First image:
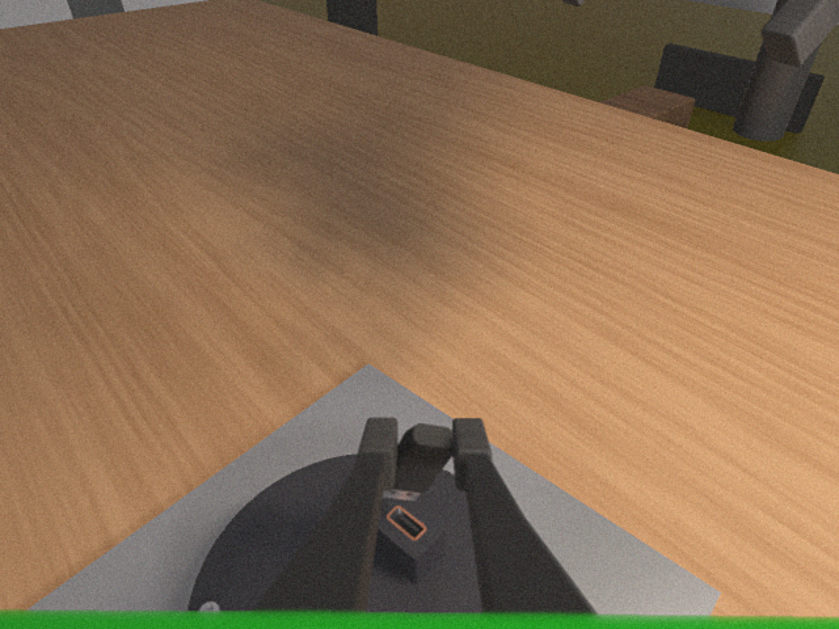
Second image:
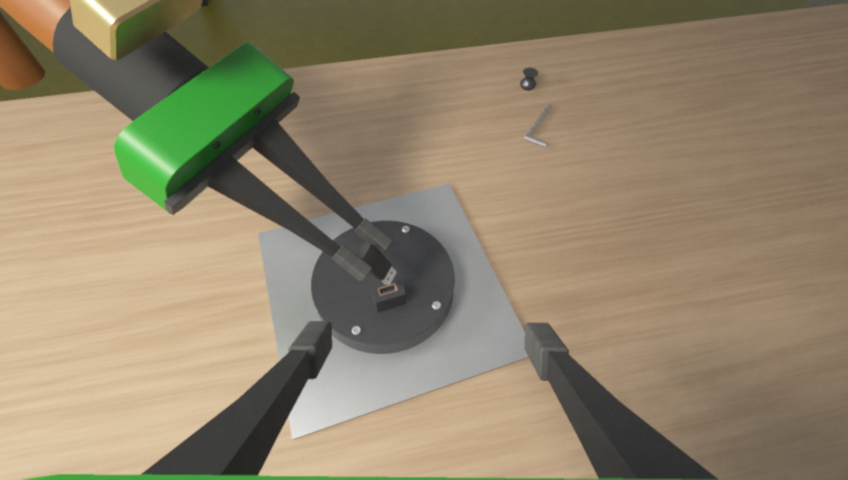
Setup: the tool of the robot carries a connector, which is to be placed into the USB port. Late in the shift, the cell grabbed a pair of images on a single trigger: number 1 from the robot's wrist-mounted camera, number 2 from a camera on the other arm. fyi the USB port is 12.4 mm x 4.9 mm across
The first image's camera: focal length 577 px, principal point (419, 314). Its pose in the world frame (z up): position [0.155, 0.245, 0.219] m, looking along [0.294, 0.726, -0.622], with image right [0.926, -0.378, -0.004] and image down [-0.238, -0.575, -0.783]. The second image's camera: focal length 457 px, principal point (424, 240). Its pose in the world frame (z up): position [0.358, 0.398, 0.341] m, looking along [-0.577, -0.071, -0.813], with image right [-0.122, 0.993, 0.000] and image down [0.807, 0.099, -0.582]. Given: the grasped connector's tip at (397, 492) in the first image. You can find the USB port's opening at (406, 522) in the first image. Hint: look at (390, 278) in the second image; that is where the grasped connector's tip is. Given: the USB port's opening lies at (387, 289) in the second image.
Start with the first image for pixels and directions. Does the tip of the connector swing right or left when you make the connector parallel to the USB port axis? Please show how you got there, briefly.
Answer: Tip at (397, 492)
30 mm back along its center line: (420, 457)
If it were straight, that would be at (395, 433)
The difference has a component of 23.6 px right
At about 3.37 px/mm, that's 23.6 / 3.37 = 7.0 mm
Its top leans asin(7.0 / 30) = 13° that way, so its tip points left
Answer: right
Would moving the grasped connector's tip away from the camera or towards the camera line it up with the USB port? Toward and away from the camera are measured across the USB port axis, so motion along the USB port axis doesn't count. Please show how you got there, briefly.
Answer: The first image: tip at (397, 492), USB port at (406, 522)
The second image: tip at (390, 278), USB port at (387, 289)
Let g be the gap along the axis, d the offset away from the first image's camera, and s the offset to the right in the first image
s ≈ -2.4 mm
In the first image it looks 9.6 mm out along the axis: 0.53 g + 0.85 d + 0.01 s = 9.6
In the second image it looks 7.9 mm out along the axis: 0.5 g - 0.5 d - 0.71 s = 7.9
Solving: g = 14.6 mm, d = 2.2 mm
Answer: towards
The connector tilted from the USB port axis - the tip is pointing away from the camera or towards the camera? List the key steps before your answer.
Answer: Tip at (397, 492)
30 mm back along its center line: (420, 457)
If it were straight, that would be at (395, 433)
The difference has a component of 20.9 px towards the camera
At about 2.69 px/mm, that's 20.9 / 2.69 = 7.8 mm
Its top leans asin(7.8 / 30) = 15° that way, so its tip points away from the camera
Answer: away
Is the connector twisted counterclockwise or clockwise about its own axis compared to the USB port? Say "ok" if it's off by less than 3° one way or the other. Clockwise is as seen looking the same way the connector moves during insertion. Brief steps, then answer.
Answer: Across its tip, its midline runs from (380, 490) to (415, 494)
Matched to the USB port, that would run from (385, 479) to (410, 505)
So it's rolled about 41° counterclockwise
Answer: counterclockwise
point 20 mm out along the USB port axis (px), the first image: (405, 488)
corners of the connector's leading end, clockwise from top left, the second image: (392, 270), (396, 271), (389, 286), (384, 284)
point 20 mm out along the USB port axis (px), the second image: (385, 275)
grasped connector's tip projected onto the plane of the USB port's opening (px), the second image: (391, 288)
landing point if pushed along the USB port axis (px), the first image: (399, 517)
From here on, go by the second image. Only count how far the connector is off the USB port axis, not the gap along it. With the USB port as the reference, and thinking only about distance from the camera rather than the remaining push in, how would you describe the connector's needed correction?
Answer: Closer to the camera
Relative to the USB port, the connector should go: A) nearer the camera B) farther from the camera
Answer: A
